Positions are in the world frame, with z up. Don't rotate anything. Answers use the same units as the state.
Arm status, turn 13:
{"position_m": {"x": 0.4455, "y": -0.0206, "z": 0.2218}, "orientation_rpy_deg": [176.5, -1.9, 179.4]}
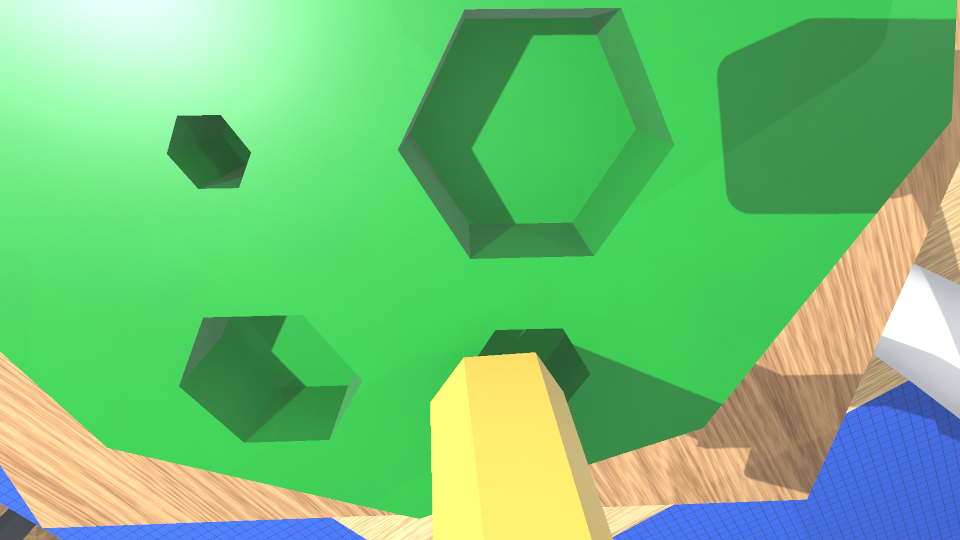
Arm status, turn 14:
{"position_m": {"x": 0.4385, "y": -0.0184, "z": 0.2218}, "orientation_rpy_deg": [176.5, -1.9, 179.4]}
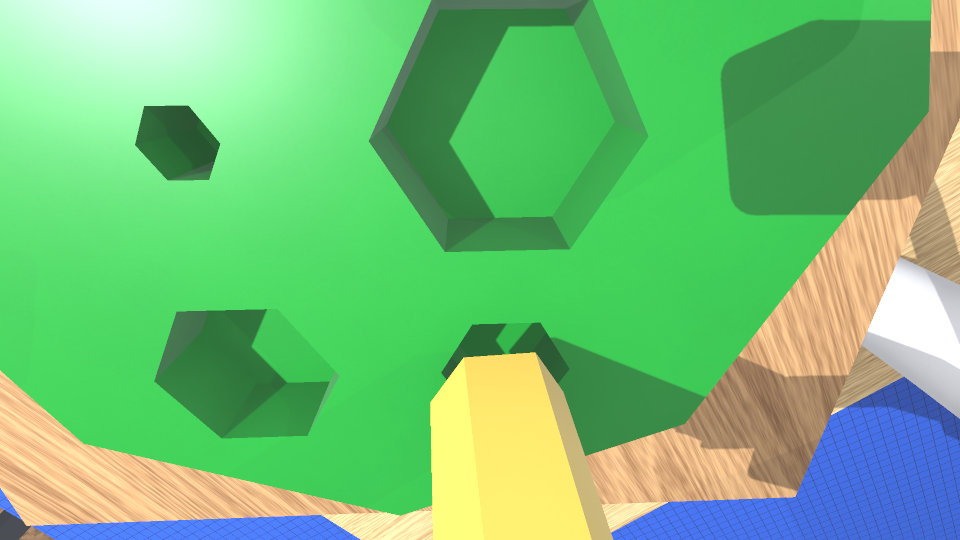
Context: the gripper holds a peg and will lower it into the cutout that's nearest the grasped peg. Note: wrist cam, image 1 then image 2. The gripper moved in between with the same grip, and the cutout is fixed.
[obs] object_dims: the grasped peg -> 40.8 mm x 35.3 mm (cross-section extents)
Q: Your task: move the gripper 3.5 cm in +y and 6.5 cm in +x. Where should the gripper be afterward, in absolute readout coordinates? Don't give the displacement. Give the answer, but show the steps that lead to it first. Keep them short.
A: Now at {"x": 0.4385, "y": -0.0184, "z": 0.2218}
Move by {"x": 0.0650, "y": 0.0350, "z": 0.0000}
x: 0.4385 + 0.0650 = 0.5035
y: -0.0184 + 0.0350 = 0.0166
z: 0.2218 + 0.0000 = 0.2218
=> {"x": 0.5035, "y": 0.0166, "z": 0.2218}
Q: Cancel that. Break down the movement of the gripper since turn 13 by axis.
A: {"x": -0.0070, "y": 0.0022, "z": 0.0000}
